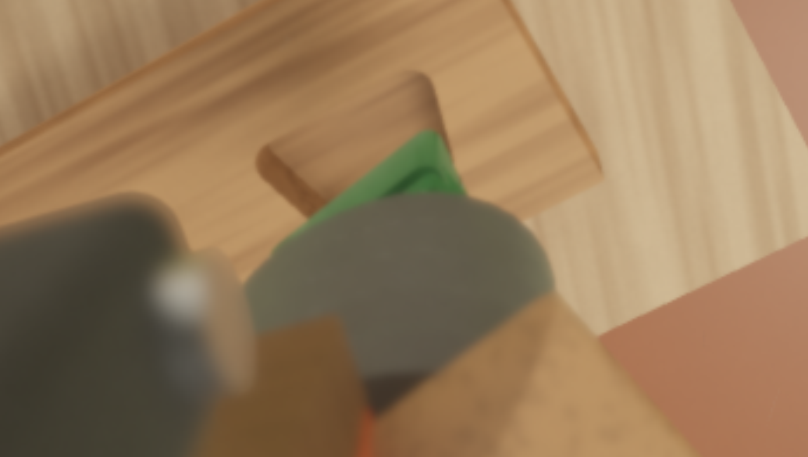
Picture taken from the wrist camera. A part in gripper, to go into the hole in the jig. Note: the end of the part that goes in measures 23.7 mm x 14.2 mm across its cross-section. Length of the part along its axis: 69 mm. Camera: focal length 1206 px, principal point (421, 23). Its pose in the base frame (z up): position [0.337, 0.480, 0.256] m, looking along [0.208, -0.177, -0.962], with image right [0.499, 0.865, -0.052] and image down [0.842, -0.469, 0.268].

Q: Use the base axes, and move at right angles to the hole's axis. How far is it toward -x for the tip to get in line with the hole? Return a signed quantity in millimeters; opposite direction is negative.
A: 0.4
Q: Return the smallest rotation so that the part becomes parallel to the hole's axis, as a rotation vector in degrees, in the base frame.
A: [3, 1, 0]
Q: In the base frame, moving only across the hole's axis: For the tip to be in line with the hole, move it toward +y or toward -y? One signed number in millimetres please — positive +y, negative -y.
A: -5.7
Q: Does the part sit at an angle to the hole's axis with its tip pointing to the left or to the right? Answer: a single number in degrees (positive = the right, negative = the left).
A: -1
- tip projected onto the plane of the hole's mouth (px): (404, 145)
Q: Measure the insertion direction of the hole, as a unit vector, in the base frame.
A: [0.00, 0.00, -1.00]
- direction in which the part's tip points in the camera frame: [0.02, -0.23, 0.97]
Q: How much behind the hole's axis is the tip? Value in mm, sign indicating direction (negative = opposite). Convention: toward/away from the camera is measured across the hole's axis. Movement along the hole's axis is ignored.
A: -3.5
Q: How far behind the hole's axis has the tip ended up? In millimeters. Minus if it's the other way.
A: -3.5
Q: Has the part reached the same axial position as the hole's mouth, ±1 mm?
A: no
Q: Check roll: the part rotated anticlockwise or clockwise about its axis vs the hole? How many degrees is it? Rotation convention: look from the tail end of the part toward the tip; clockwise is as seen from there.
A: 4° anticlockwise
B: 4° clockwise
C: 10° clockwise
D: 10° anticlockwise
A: D
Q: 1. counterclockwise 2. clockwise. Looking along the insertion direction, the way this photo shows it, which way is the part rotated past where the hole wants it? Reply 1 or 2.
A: 1
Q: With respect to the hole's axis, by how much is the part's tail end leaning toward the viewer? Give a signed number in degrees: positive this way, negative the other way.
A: 2
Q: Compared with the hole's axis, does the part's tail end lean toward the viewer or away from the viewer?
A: toward
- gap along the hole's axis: 26.5 mm
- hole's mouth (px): (365, 162)
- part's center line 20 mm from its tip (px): (378, 319)
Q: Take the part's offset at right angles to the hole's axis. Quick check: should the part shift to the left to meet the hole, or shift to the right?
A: It should shift to the left.
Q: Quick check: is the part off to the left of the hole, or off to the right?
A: It's off to the right.
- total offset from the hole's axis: 5.7 mm
